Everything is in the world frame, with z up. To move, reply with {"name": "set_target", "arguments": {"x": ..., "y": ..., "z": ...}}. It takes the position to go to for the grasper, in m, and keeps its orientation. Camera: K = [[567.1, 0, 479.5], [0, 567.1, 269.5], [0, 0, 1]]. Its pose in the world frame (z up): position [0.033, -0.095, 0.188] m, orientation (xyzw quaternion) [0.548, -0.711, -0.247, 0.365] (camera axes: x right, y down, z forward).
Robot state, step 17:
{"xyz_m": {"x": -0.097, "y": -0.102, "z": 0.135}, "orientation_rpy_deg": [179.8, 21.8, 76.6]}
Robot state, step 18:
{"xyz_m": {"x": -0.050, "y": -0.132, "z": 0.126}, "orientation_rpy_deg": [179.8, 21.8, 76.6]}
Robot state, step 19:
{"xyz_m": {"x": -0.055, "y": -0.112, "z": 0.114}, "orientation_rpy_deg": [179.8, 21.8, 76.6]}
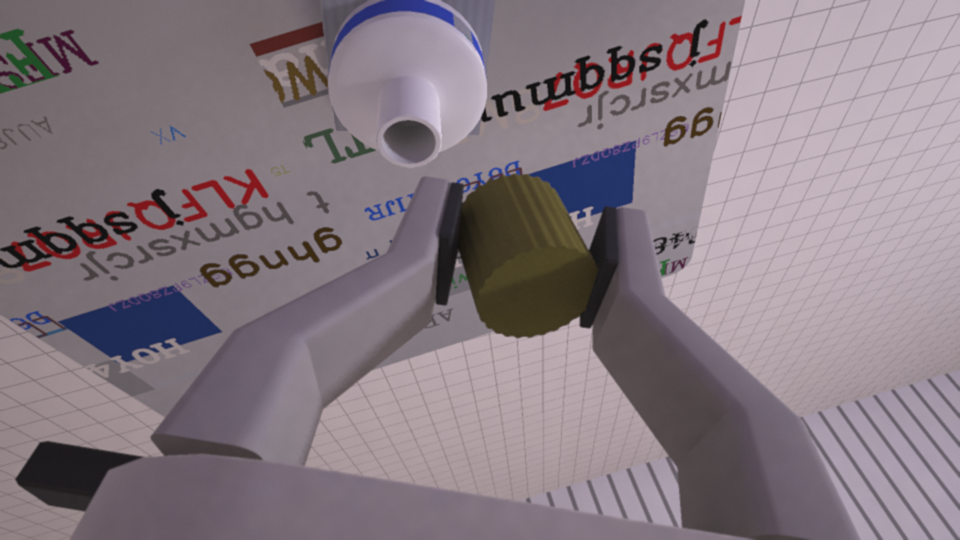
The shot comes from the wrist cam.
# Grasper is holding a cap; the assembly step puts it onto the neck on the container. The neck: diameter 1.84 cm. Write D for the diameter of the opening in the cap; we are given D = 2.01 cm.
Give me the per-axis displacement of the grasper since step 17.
{"x": 0.042, "y": -0.010, "z": -0.021}
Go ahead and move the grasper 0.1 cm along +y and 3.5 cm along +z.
{"name": "set_target", "arguments": {"x": -0.055, "y": -0.111, "z": 0.149}}
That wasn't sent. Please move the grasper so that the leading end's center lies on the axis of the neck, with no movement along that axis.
{"name": "set_target", "arguments": {"x": -0.066, "y": -0.088, "z": 0.110}}
